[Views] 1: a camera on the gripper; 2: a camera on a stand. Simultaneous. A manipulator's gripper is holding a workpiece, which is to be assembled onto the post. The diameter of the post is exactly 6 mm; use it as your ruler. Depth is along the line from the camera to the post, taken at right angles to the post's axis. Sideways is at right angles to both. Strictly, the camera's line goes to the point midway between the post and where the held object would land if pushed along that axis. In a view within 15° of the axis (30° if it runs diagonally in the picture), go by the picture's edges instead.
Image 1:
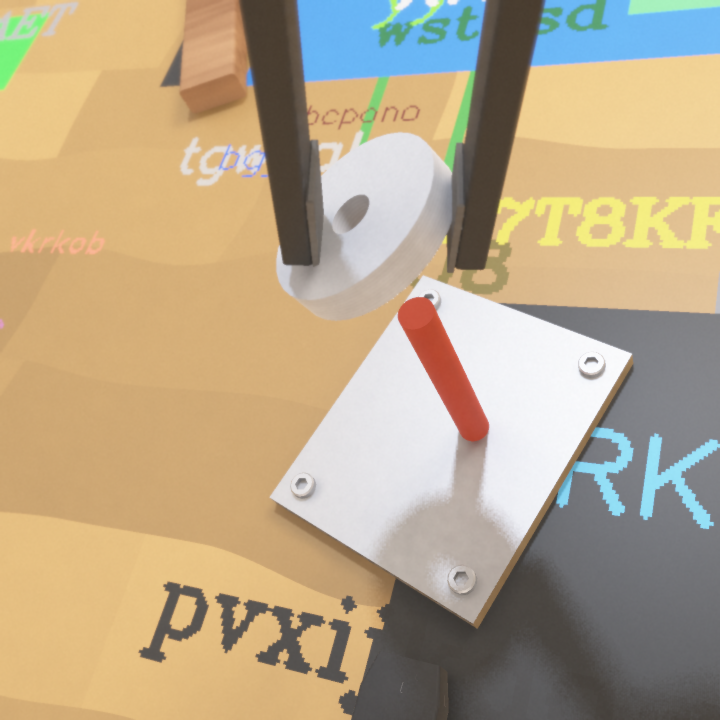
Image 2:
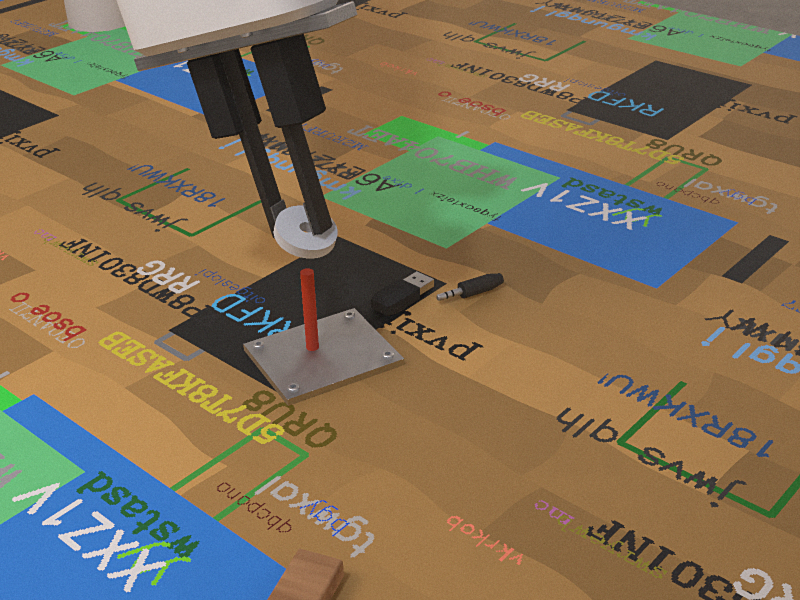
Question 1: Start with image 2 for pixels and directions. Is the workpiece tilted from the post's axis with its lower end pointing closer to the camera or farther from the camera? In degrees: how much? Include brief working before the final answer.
Lower end at (304,236)
10 mm back along its center line: (308,220)
If it were straight, that would be at (302,216)
The difference has a component of 2.9 px closer to the camera
At about 1.1 px/mm, that's 2.9 / 1.1 = 2.6 mm
Its back end leans asin(2.6 / 10) = 15° that way, so its lower end points farther from the camera
Answer: 15° farther
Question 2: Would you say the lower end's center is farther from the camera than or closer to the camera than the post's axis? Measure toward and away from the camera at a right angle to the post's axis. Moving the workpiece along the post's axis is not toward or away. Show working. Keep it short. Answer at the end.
Image 2: lower end at (304,236), post at (306,272)
Image 1: lower end at (375,237), post at (415,312)
Let g be the gap along the axis, d the offset away from image 2's camera, and s the offset to the right in image 2
s ≈ 0.1 mm
In image 2 it looks 15.7 mm out along the axis: 0.86 g + 0.52 d = 15.7
In image 1 it looks 11.9 mm out along the axis: 0.61 g - 0.78 d - 0.15 s = 11.9
Solving: g = 18.7 mm, d = -0.7 mm
Answer: Closer
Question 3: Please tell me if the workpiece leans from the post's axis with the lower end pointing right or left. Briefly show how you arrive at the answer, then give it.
Lower end at (304,236)
10 mm back along its center line: (308,220)
If it were straight, that would be at (302,216)
The difference has a component of 5.5 px right
At about 2.31 px/mm, that's 5.5 / 2.31 = 2.4 mm
Its back end leans asin(2.4 / 10) = 14° that way, so its lower end points left
Answer: Left
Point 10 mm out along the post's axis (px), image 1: (397,276)
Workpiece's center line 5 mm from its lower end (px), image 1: (353,216)
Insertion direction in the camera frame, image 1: [0.33, 0.50, 0.80]
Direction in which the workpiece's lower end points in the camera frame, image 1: [0.63, 0.49, 0.61]
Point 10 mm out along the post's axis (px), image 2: (305,252)
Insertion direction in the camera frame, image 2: [0.02, 0.84, 0.54]
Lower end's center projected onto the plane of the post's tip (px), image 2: (307,272)
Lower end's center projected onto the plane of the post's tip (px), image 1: (413,310)
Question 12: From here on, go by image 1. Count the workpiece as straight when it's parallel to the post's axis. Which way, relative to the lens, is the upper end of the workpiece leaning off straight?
Away from the lens
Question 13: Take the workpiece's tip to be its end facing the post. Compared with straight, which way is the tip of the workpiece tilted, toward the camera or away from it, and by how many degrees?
Toward the camera, 13°
